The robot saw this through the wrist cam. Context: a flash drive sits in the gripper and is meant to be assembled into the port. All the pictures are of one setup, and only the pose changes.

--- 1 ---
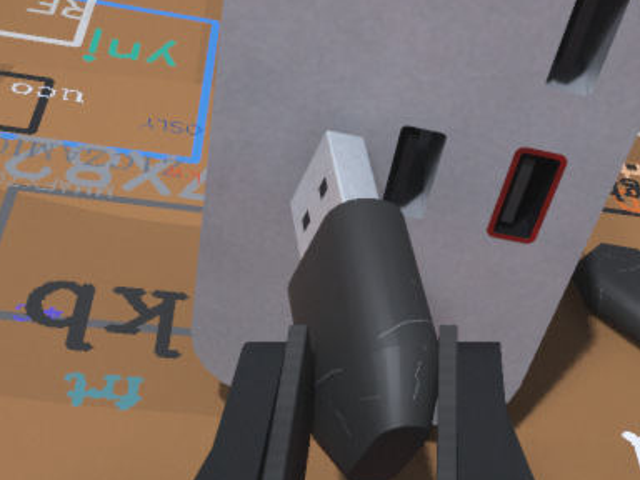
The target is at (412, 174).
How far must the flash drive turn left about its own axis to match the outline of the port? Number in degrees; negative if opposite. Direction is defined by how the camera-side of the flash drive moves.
11.5

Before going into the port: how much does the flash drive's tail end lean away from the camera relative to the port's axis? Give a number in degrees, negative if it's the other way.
8.7
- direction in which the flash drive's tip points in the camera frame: [-0.23, -0.78, 0.58]
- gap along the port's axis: 1 mm

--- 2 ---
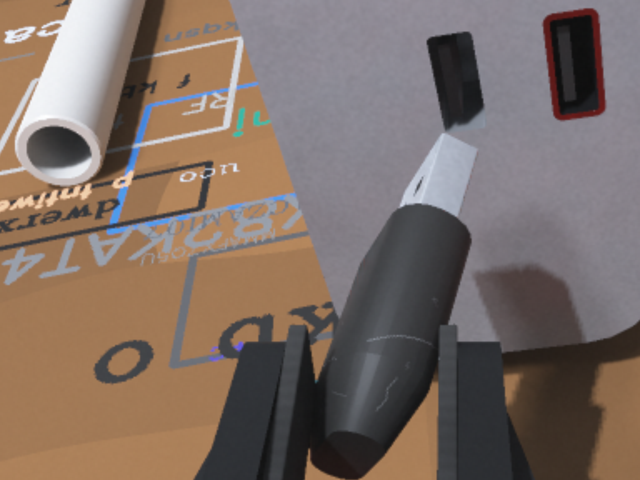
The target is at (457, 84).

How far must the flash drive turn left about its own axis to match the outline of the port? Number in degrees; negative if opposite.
34.6

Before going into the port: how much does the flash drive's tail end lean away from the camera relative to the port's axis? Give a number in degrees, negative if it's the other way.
13.3
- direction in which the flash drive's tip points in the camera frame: [0.23, -0.78, 0.58]
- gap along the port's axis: 9 mm

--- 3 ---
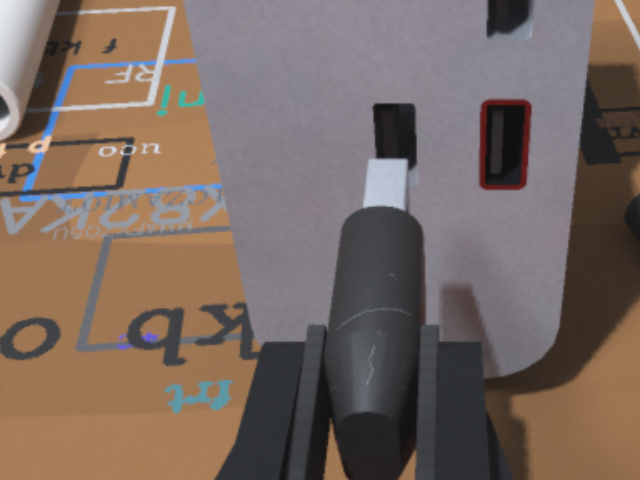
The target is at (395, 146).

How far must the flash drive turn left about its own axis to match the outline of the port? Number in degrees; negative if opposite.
0.0

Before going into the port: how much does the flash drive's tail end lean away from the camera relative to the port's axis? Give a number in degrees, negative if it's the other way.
-0.1
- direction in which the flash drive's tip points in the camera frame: [0.00, -0.68, 0.74]
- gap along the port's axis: 11 mm

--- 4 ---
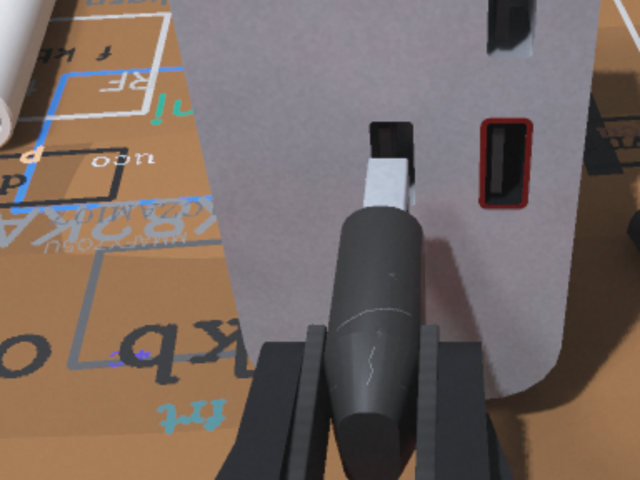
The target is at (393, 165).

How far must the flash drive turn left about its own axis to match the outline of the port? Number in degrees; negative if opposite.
0.0

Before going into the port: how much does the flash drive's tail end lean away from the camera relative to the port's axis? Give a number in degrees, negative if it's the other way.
0.0
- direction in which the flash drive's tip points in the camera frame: [0.00, -0.68, 0.73]
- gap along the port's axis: 7 mm

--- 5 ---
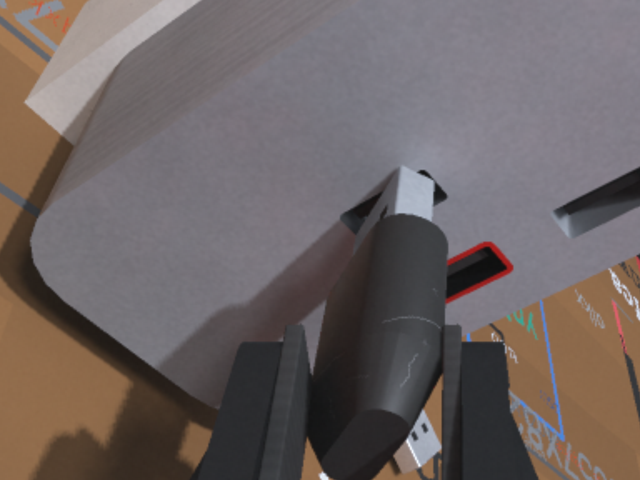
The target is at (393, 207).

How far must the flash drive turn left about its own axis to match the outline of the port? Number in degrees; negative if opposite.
-26.3

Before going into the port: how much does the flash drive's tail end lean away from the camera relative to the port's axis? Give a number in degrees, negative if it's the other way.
-2.8
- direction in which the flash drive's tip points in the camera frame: [0.02, -0.64, 0.77]
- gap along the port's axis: 0 mm

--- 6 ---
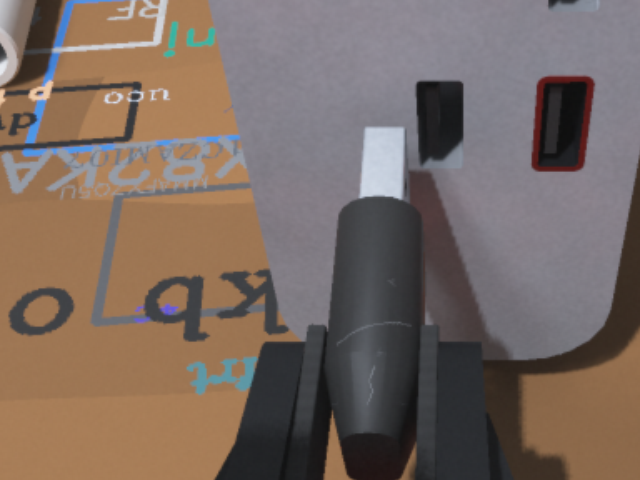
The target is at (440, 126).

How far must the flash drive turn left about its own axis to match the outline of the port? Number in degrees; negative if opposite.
0.4

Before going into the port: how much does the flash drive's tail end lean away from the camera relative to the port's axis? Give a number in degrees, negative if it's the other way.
5.8
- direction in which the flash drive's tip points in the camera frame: [0.00, -0.81, 0.58]
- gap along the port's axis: 3 mm

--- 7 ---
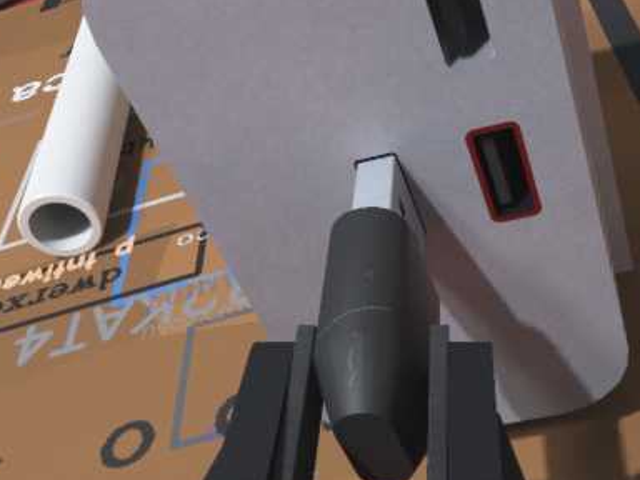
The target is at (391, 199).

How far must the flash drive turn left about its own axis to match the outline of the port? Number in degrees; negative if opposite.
0.0

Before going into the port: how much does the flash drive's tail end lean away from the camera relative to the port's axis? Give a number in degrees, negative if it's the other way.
0.0
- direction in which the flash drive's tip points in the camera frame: [0.00, -0.68, 0.73]
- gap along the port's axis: 0 mm

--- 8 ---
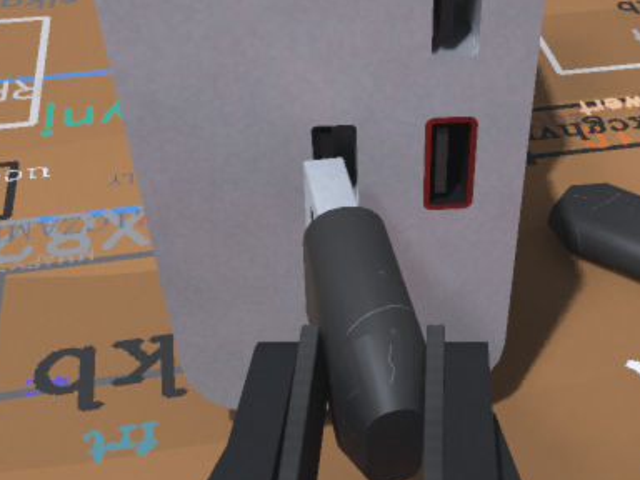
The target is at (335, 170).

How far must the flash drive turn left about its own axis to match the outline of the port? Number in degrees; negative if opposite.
1.7

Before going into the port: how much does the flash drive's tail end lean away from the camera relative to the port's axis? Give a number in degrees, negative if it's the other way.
0.3
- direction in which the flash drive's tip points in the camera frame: [-0.27, -0.67, 0.69]
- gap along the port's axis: 5 mm
